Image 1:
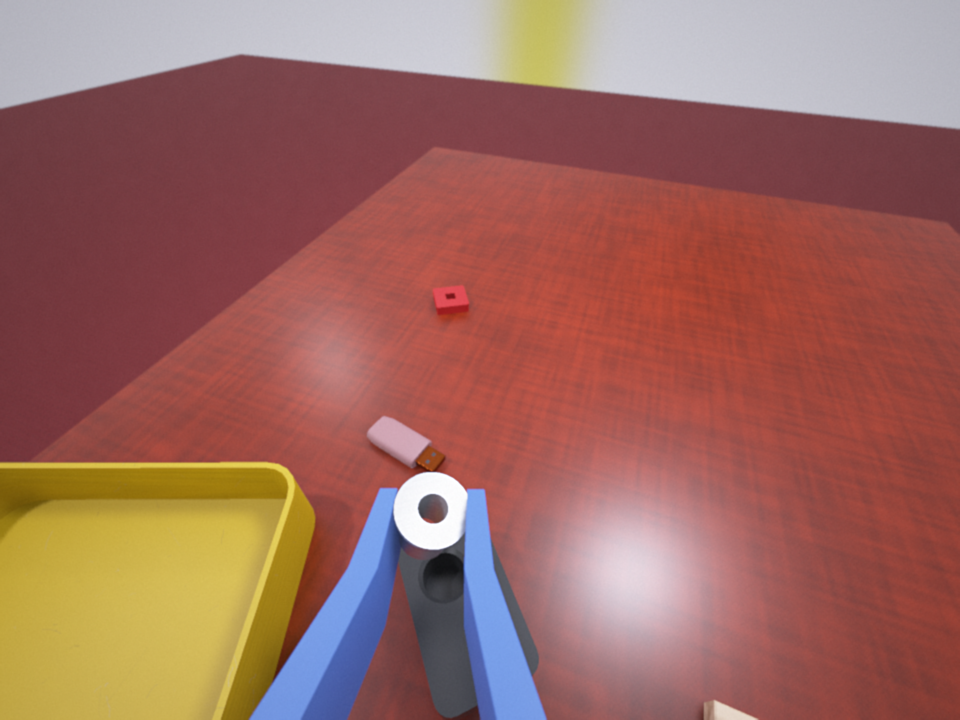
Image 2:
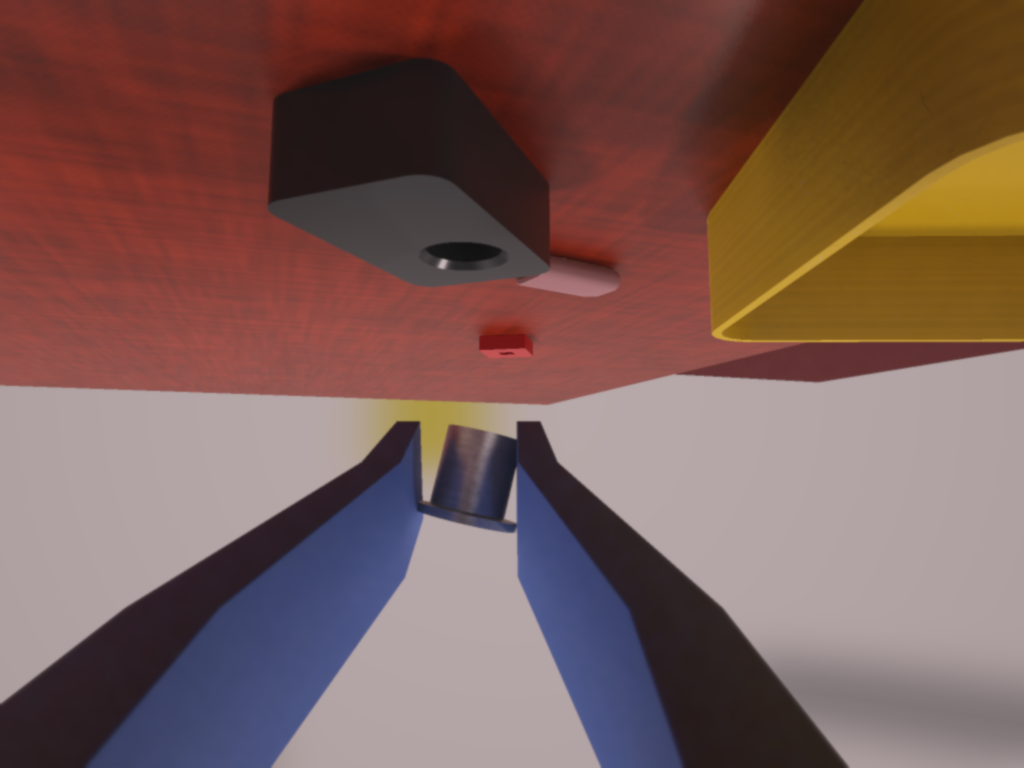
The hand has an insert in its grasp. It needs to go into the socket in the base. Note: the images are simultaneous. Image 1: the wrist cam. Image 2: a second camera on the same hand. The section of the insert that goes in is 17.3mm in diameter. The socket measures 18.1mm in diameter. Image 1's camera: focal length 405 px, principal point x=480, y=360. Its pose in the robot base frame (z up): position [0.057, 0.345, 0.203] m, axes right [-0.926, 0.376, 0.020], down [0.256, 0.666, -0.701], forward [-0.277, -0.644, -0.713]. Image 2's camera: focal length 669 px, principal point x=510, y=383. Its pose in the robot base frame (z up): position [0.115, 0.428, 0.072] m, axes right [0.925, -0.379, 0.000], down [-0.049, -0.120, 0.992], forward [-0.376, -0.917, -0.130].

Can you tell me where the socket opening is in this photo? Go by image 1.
x=444, y=574

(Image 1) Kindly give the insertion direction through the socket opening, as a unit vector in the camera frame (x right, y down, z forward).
[-0.02, 0.70, 0.71]

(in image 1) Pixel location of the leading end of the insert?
x=423, y=532

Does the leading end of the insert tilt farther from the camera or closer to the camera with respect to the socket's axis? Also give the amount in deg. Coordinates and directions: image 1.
4° farther

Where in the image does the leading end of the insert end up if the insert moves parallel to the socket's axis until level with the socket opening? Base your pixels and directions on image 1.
x=431, y=572

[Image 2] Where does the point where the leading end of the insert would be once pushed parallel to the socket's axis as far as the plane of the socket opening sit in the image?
x=486, y=257

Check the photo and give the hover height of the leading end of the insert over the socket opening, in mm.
41.8

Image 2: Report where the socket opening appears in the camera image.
x=463, y=257

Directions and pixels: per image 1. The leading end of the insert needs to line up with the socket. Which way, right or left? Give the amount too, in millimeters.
5.0 mm right

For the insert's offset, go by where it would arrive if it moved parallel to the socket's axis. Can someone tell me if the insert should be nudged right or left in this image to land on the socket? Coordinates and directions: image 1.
It should be nudged right.

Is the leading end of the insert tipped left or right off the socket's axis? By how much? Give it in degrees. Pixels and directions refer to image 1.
12° left

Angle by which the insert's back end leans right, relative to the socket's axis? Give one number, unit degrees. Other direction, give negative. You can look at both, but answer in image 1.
12

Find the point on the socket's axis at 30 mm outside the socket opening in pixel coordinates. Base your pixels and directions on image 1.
x=440, y=546

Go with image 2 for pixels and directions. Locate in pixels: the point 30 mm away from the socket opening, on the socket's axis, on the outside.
x=462, y=382

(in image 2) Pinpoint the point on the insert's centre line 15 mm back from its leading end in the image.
x=470, y=497

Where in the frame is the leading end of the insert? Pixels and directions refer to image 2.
x=485, y=433
